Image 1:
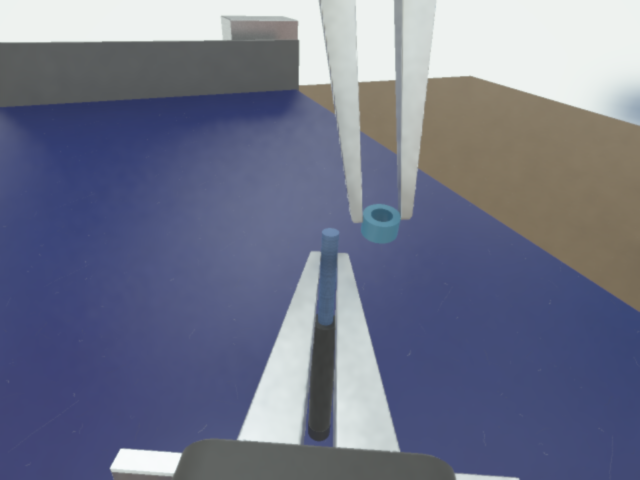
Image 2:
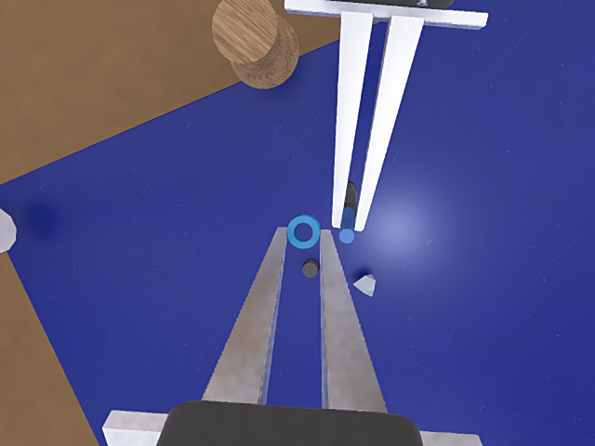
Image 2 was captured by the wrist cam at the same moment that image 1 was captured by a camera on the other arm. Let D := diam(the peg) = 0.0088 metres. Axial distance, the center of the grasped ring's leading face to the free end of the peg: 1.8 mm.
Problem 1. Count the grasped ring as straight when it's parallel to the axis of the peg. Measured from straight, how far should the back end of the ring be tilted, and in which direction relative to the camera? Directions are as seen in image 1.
11°, away from the camera
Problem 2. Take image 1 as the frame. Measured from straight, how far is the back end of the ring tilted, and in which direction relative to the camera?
11°, toward the camera
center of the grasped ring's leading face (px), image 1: (378, 231)
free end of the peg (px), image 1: (330, 232)
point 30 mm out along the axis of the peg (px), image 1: (333, 176)
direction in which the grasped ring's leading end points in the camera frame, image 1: [-0.04, 0.76, 0.65]
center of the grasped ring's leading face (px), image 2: (305, 230)
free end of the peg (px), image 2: (346, 236)
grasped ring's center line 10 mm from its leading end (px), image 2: (303, 232)
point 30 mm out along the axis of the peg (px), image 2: (346, 253)
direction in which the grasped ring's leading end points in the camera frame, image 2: [0.13, -0.07, 0.99]
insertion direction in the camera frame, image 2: [0.14, -0.26, 0.95]
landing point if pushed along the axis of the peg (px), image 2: (305, 229)
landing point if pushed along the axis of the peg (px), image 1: (378, 235)
